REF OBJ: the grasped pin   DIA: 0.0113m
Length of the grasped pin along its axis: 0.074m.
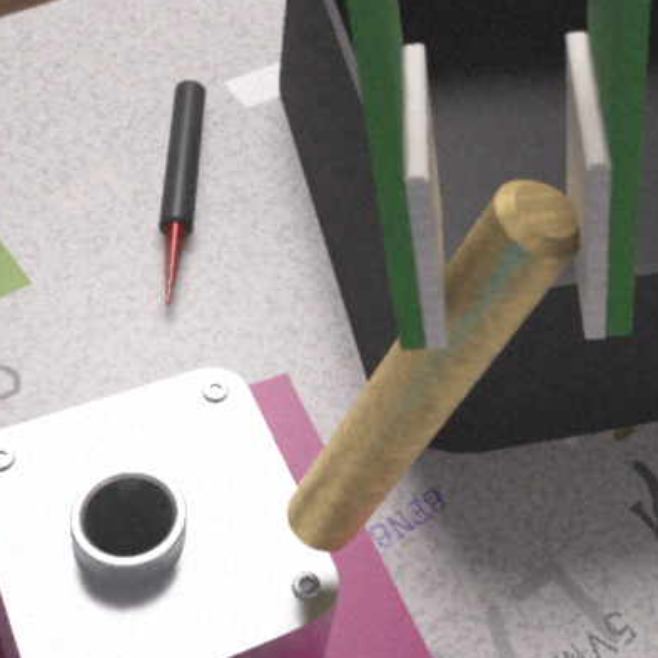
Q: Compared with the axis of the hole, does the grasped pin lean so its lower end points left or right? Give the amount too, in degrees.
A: Left, 15 degrees
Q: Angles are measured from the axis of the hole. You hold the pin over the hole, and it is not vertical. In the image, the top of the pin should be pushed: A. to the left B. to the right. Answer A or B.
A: A
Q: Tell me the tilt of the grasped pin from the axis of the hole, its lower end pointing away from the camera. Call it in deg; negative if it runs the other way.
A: 1
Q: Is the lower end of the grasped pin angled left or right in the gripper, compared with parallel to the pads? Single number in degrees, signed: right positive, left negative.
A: -28
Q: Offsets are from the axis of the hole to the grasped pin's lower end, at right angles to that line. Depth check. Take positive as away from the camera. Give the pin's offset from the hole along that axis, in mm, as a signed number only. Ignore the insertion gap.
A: -2.0
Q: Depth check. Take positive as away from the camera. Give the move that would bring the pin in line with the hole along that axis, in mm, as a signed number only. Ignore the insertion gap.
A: +2.0
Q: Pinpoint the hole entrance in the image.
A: x=128, y=513
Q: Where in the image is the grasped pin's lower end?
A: x=318, y=522
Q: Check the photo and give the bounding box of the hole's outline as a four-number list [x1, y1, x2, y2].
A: [83, 475, 173, 554]
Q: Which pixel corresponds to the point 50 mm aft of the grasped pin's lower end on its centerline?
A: x=456, y=333
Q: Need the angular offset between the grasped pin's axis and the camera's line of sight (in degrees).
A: 34 degrees
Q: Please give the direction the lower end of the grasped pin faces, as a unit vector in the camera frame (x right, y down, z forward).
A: [-0.41, 0.64, 0.65]
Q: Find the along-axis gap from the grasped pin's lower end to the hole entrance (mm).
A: 3.0 mm
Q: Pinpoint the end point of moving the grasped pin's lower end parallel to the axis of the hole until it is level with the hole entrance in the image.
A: x=316, y=532
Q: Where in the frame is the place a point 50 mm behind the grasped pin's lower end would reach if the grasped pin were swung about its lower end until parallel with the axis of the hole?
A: x=355, y=314
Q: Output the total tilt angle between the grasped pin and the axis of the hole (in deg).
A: 15 degrees
